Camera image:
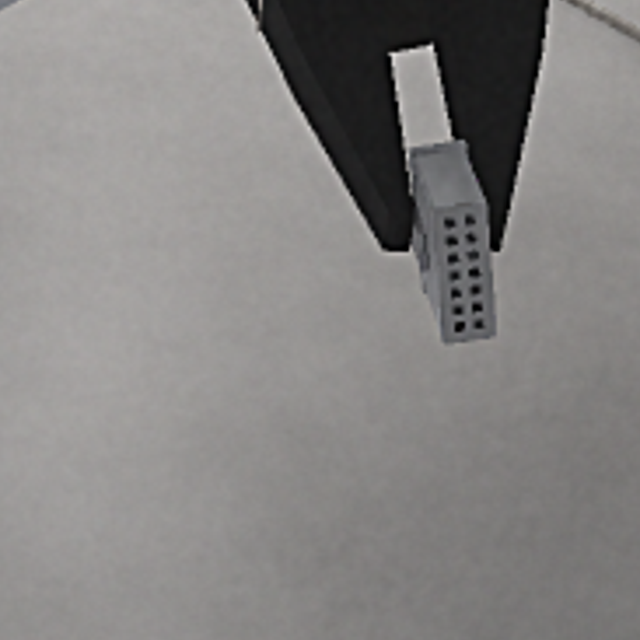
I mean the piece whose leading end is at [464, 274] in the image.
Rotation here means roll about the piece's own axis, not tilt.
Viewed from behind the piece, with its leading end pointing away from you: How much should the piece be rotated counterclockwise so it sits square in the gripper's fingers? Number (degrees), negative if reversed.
10.1
